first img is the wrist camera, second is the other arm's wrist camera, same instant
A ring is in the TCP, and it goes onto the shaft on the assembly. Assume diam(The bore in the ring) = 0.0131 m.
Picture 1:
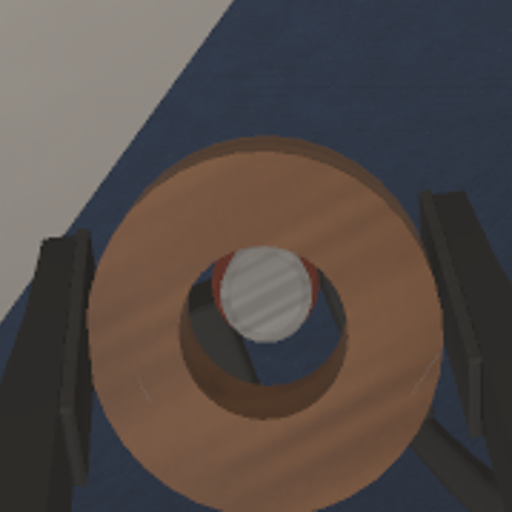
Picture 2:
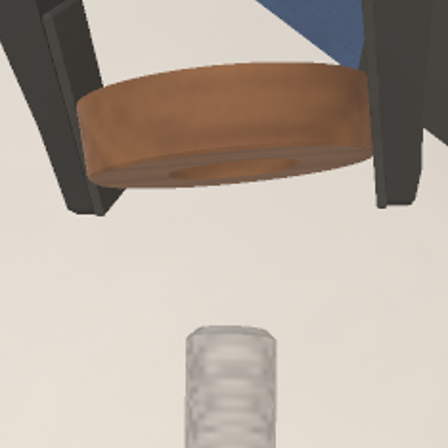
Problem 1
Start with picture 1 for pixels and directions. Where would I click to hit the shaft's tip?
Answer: (266, 294)
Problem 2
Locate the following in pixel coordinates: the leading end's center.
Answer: (267, 304)
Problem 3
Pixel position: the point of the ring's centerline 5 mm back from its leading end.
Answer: (264, 325)
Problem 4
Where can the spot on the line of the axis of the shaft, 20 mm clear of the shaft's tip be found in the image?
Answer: (267, 315)
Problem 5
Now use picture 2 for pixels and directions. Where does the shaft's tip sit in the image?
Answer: (231, 330)
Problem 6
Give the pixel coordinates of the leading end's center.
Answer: (235, 169)
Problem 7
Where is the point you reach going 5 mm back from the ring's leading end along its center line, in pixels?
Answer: (228, 114)
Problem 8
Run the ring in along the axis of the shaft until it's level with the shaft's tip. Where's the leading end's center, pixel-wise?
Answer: (233, 331)
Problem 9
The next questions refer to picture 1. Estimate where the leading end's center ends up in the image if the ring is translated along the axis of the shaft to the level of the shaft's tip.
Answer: (266, 289)
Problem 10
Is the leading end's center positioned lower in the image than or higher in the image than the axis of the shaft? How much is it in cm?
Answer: higher, 0.04 cm
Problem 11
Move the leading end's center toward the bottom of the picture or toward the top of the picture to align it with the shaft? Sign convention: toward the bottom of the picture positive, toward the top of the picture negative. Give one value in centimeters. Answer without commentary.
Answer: 0.04
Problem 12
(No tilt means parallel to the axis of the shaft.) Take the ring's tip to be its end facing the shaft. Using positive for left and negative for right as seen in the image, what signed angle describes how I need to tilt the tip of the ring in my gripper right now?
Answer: 3°
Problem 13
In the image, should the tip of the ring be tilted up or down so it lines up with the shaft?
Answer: down
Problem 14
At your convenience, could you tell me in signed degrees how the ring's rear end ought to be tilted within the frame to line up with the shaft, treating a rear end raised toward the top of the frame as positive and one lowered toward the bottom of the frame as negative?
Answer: +13°
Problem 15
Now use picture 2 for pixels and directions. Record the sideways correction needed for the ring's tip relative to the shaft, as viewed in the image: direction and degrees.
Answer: Left, 8°
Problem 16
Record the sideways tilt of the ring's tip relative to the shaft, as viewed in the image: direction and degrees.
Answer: Right, 8°
